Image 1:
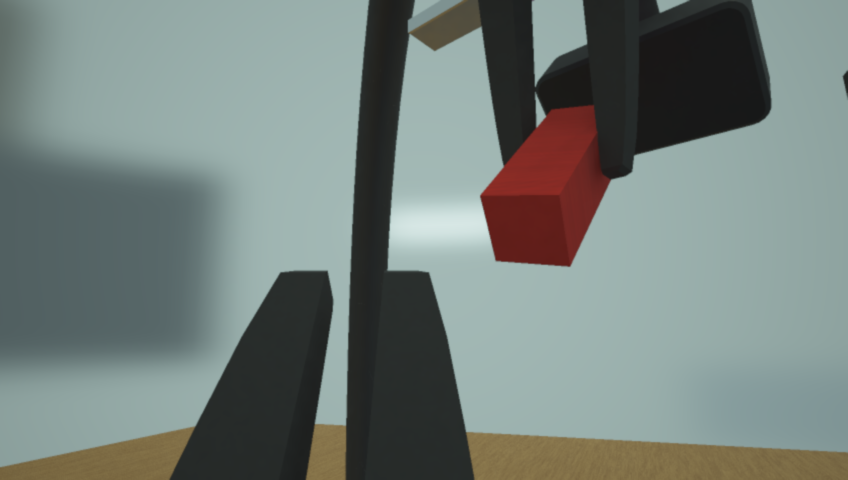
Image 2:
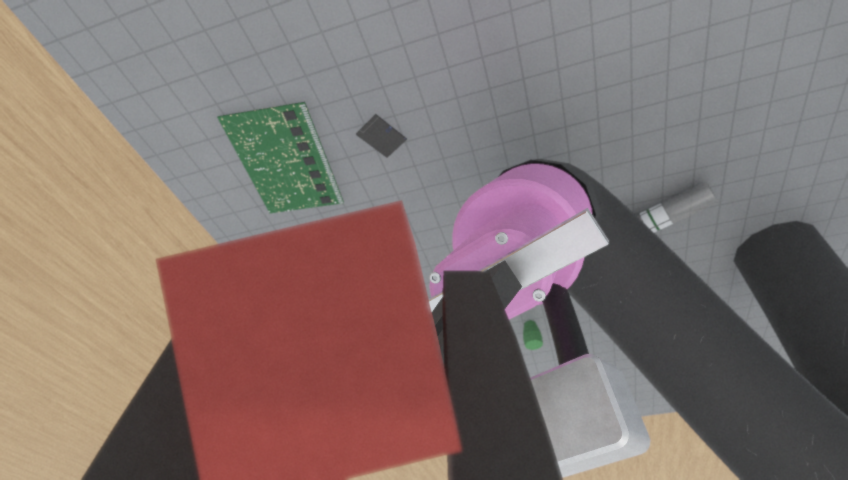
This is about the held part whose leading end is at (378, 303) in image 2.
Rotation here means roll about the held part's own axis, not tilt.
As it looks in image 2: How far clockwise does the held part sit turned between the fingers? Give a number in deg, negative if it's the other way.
-13
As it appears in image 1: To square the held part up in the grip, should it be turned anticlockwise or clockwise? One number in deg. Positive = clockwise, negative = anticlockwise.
-13
